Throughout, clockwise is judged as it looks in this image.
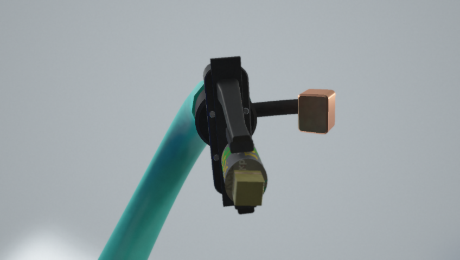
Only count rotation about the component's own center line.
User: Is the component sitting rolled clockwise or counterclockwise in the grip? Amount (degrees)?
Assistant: 8° clockwise
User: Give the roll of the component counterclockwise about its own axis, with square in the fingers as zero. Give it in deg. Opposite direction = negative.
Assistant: -8
